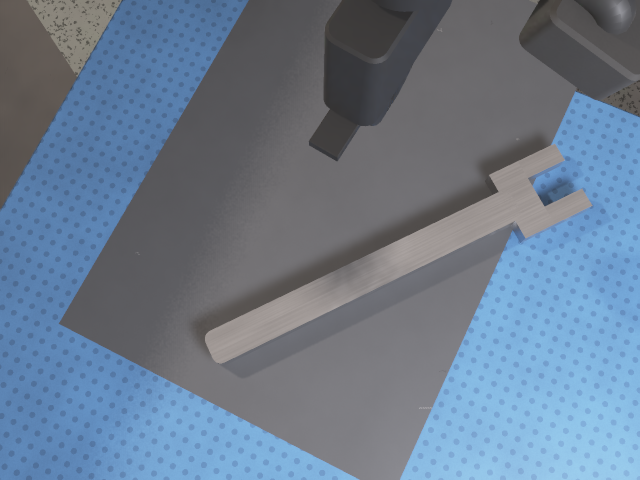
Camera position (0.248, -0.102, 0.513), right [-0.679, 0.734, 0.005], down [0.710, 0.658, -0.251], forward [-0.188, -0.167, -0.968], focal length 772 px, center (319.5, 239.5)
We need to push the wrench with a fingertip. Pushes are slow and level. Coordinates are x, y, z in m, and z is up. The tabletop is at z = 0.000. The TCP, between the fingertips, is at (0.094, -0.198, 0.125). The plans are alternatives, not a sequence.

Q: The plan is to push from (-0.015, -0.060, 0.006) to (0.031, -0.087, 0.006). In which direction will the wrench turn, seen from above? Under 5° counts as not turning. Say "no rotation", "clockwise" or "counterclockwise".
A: no rotation

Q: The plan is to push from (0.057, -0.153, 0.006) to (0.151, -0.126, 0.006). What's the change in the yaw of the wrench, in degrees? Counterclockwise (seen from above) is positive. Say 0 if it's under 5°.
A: 0

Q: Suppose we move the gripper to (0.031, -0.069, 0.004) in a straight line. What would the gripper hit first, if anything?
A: The wrench

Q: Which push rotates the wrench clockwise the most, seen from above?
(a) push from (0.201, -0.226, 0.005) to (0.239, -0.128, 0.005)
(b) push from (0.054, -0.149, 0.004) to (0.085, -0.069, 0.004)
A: (b)
